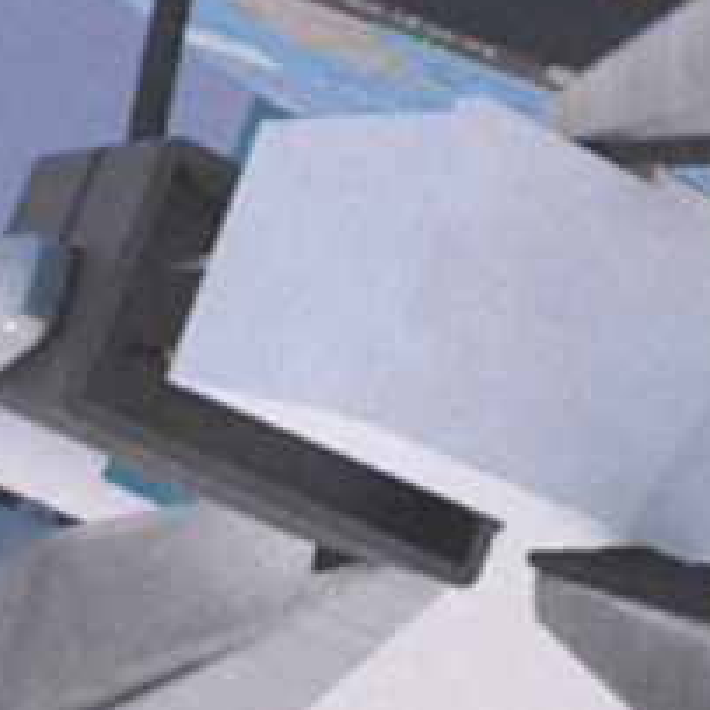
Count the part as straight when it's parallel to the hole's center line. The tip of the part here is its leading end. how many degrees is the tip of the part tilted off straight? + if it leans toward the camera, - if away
+5°
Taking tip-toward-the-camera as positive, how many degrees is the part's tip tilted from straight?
5 degrees
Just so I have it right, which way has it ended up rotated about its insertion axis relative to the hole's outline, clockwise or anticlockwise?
Anticlockwise
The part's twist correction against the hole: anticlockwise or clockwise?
The twist correction is clockwise.
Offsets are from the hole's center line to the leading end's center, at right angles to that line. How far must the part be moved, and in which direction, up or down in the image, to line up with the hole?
2 mm down
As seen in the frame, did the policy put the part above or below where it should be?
Above
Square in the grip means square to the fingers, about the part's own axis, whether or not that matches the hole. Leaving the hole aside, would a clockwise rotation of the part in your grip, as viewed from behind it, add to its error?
Yes
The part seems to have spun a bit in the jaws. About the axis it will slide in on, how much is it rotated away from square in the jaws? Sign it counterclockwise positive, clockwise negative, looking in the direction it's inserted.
-21°
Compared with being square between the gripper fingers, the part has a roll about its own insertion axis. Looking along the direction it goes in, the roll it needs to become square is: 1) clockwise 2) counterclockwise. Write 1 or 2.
2
